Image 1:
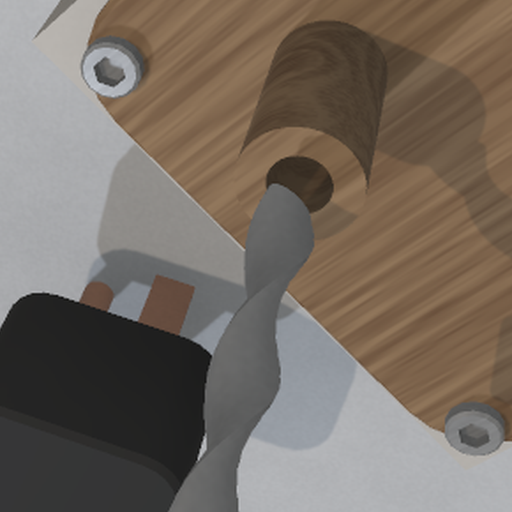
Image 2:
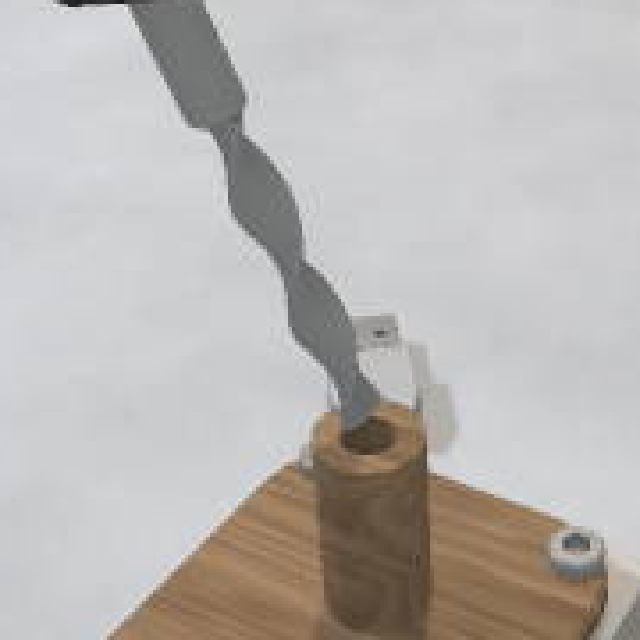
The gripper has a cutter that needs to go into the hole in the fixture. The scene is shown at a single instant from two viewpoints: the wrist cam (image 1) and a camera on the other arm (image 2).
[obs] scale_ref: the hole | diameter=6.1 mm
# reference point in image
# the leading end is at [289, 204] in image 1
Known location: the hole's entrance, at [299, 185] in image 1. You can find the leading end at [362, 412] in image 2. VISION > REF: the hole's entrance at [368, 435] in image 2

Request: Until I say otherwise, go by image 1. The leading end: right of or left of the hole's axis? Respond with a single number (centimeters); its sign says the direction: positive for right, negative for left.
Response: -0.04
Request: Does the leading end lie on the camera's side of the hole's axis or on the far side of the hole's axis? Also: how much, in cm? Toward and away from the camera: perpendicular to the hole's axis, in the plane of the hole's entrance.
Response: Far side, 0.05 cm
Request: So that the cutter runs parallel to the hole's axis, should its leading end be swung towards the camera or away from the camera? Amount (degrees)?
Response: Away, 17 degrees
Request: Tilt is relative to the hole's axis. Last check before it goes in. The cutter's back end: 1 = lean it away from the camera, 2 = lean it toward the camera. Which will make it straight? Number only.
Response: 2
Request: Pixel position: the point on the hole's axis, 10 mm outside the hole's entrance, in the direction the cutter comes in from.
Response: [283, 246]
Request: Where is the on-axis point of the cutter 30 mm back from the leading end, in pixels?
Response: [210, 503]
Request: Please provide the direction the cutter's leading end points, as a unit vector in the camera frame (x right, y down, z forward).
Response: [0.29, -0.72, 0.64]
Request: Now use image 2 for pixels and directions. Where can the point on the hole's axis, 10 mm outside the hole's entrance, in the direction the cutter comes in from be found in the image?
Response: [363, 357]
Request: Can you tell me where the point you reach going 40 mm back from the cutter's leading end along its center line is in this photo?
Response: [204, 83]
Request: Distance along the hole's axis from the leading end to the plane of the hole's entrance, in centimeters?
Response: 0.28 cm
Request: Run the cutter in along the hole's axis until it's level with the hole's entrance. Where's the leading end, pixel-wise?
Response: [363, 433]
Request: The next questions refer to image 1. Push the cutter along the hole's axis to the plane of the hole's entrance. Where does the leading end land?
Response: [294, 188]
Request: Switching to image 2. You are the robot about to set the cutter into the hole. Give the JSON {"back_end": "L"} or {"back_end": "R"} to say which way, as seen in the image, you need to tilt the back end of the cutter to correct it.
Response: {"back_end": "R"}
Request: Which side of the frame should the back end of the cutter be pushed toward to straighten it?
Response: Right
